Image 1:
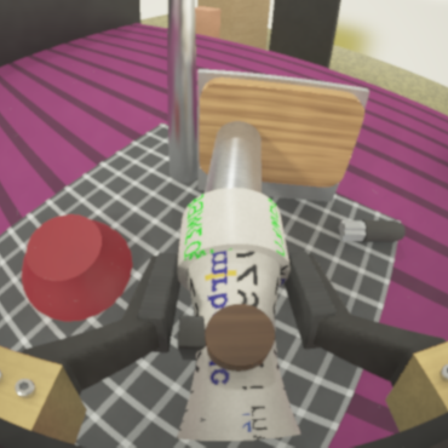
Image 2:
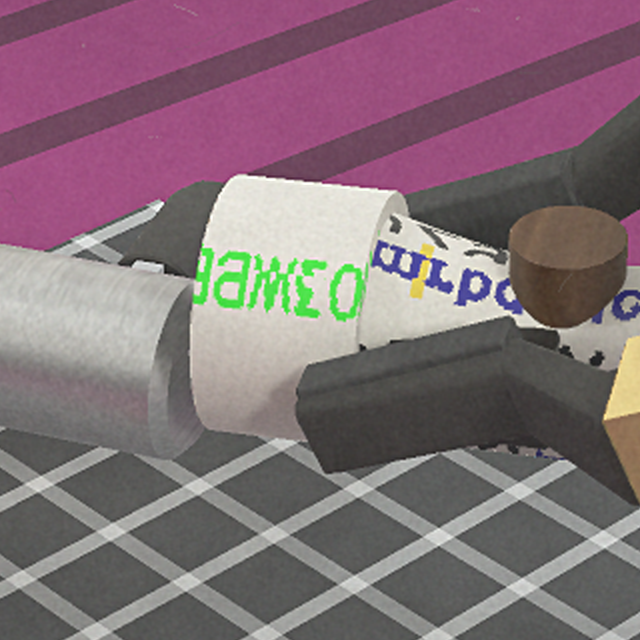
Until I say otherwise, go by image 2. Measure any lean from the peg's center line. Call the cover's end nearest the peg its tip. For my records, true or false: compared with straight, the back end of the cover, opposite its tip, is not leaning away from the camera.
False

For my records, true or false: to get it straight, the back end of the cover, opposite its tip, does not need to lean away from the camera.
True

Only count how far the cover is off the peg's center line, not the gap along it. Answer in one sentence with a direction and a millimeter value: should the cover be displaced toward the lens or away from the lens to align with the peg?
It should be displaced 6.3 mm away from the lens.

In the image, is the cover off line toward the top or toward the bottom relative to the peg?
Toward the top

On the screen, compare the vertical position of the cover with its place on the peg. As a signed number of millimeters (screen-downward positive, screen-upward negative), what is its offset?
-10.3 mm

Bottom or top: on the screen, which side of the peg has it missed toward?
top

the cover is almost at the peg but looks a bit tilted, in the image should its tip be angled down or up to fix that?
its tip should be angled up.
